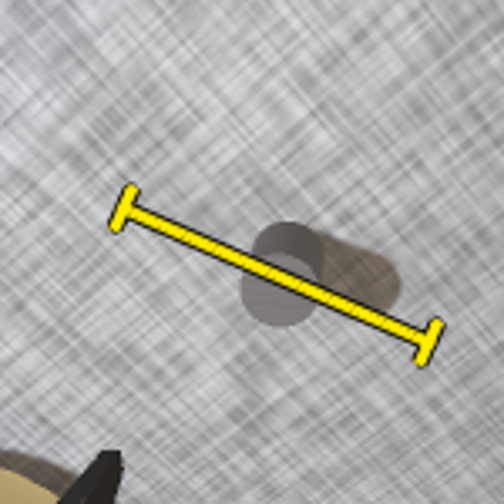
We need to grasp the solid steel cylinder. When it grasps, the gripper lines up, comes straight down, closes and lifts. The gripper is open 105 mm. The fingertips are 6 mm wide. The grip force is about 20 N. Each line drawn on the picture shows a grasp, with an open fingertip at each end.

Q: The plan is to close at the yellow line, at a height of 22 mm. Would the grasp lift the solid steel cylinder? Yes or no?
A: Yes
